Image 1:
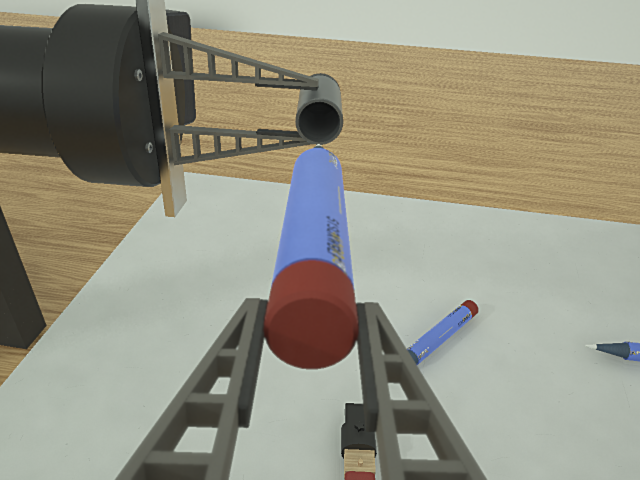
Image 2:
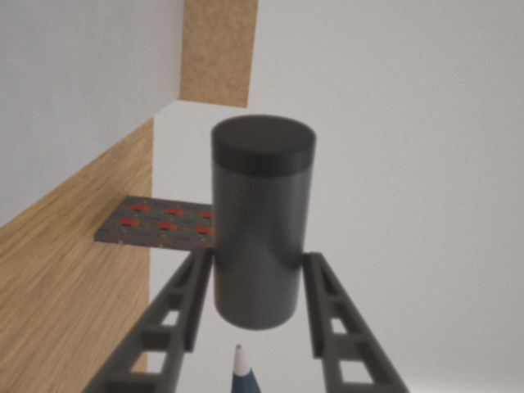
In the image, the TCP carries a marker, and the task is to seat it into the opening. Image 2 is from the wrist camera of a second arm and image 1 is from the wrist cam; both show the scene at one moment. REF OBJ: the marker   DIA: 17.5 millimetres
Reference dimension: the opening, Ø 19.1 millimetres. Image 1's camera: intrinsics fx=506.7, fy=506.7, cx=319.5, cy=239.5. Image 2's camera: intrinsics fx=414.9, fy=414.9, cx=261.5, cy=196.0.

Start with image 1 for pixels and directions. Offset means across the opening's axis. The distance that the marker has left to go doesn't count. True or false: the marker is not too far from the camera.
False
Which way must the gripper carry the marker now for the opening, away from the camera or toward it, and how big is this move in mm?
Toward the camera, 4.2 mm.
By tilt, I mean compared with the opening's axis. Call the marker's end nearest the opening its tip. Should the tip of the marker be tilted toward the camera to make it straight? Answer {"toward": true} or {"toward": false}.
{"toward": true}
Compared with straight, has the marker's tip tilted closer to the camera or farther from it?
Farther from the camera.
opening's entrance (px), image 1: (319, 122)
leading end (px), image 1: (318, 146)
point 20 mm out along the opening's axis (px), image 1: (318, 137)
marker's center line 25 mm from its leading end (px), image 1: (318, 162)
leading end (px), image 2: (238, 346)
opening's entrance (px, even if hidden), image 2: (255, 299)
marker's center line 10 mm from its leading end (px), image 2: (242, 369)
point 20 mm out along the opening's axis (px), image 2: (253, 350)
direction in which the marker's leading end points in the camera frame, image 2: [-0.07, -0.87, -0.49]
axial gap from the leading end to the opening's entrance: 18.7 mm
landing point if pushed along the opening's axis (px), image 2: (239, 298)
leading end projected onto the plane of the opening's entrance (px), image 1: (319, 131)
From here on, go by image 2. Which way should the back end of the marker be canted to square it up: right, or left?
It should be canted left.
